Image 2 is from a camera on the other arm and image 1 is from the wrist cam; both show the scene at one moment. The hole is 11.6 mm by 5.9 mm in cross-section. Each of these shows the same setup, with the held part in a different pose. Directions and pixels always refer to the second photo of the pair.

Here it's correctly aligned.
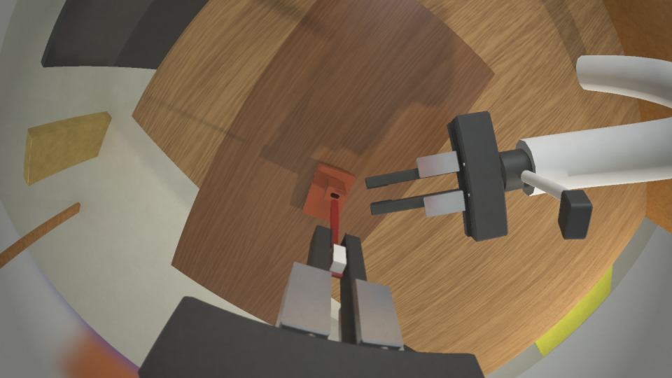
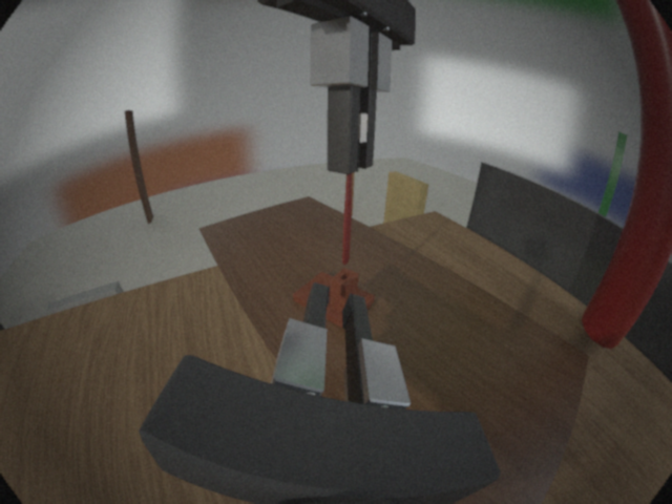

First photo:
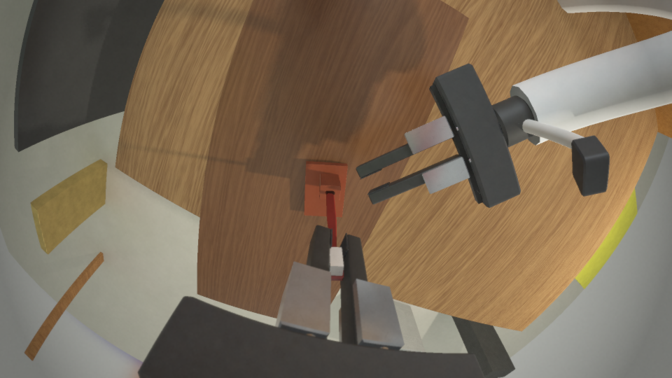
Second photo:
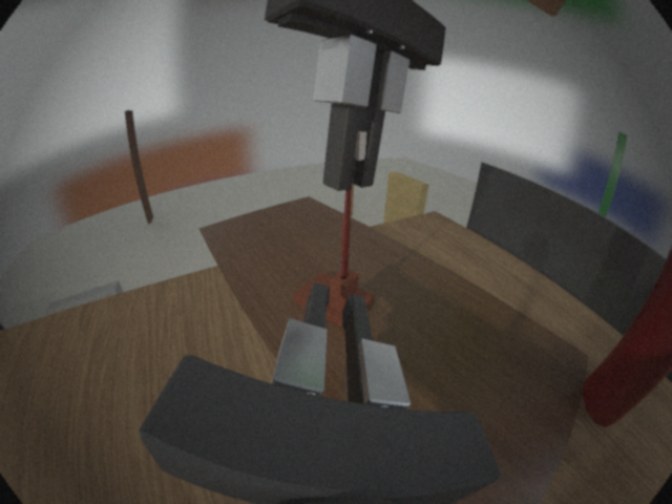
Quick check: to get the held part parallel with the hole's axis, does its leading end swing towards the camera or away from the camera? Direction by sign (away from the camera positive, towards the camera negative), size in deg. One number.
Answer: 0
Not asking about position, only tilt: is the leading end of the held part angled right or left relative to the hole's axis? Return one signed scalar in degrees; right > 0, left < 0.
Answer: 0
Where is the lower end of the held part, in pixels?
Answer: (344,274)
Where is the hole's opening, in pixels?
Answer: (345,276)
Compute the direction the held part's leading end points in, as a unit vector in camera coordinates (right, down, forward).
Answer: [-0.02, 0.84, 0.54]

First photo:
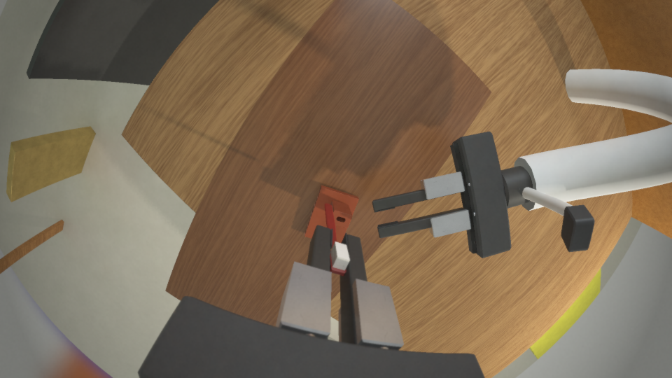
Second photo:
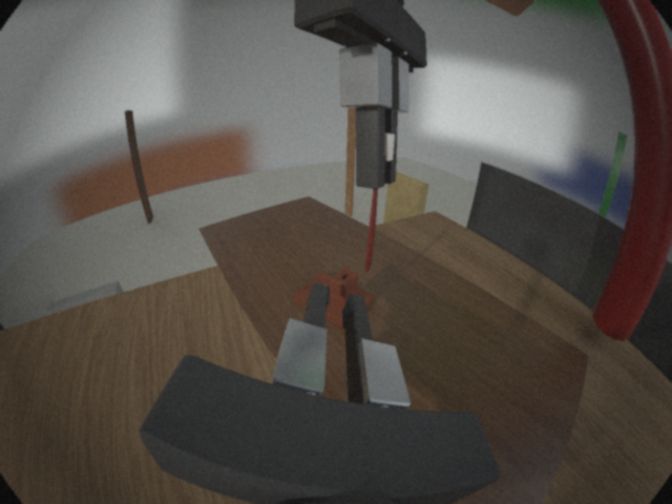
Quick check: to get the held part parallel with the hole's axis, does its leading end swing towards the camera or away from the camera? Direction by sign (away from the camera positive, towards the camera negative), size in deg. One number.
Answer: 0
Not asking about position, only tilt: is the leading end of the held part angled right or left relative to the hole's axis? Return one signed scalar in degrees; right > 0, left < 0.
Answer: 0
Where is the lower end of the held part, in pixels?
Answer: (367,270)
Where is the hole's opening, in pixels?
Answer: (345,276)
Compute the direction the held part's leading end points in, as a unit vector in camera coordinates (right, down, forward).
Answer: [-0.02, 0.84, 0.54]

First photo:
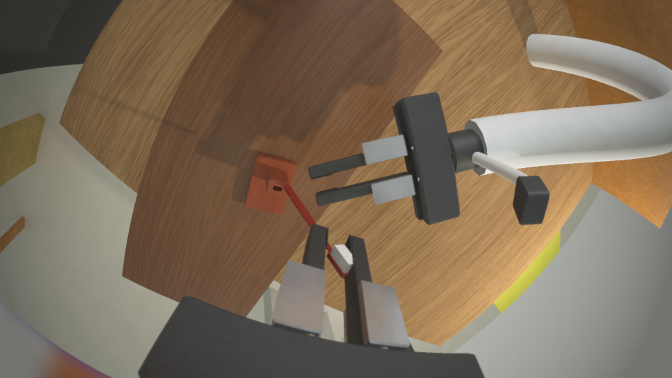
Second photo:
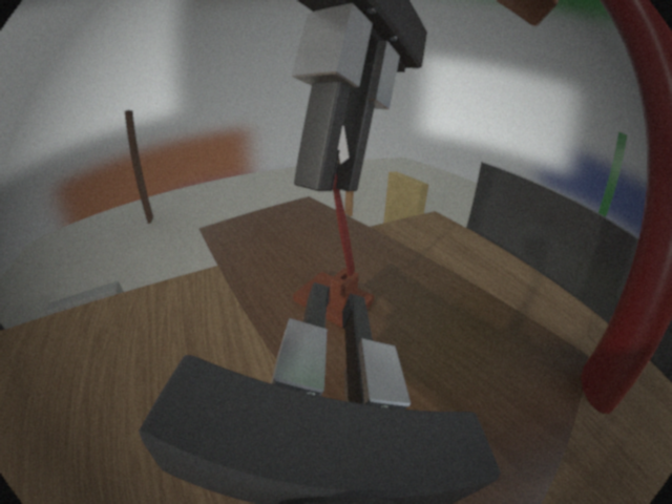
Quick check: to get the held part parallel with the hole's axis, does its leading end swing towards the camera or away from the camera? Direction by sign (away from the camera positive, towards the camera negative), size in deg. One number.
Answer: -13
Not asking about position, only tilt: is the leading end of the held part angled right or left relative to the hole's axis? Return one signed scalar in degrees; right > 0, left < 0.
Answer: 9
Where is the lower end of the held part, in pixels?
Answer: (351,274)
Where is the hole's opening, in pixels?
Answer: (345,276)
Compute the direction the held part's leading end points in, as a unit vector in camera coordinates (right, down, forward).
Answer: [0.16, 0.70, 0.70]

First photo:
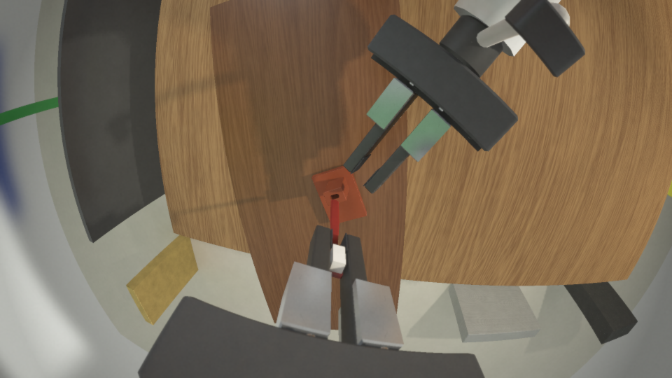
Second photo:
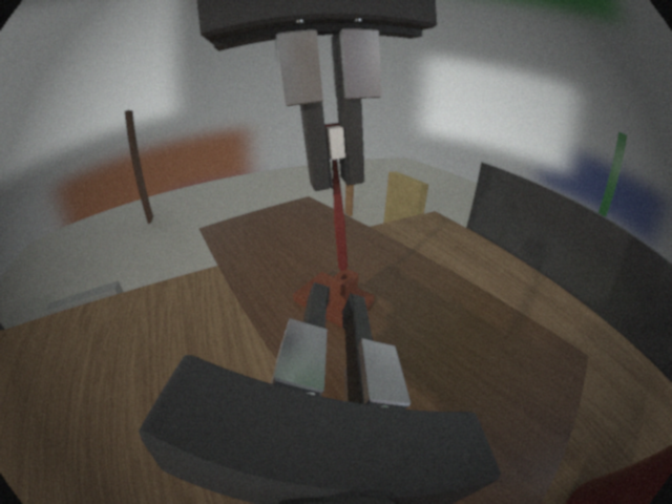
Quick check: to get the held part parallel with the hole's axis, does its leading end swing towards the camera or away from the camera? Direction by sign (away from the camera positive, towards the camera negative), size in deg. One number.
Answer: -7
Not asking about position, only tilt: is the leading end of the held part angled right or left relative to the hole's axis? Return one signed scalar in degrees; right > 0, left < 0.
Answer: 5
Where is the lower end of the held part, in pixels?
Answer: (343,269)
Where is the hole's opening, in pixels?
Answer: (345,276)
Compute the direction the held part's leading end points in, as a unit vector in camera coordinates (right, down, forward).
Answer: [0.08, 0.77, 0.63]
